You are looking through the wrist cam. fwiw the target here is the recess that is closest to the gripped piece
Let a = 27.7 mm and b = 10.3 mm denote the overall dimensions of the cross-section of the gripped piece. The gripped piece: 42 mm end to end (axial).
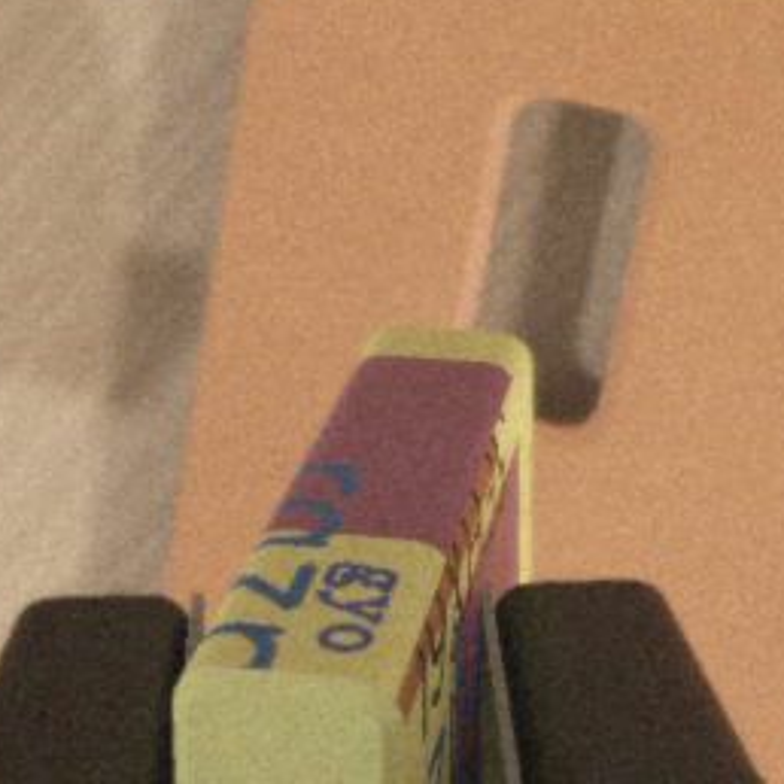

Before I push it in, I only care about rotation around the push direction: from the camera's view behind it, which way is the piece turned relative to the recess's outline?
Counterclockwise
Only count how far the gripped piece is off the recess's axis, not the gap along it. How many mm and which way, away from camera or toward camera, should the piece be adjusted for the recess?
1 mm away from the camera.
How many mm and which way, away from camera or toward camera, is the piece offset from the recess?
1 mm toward the camera.
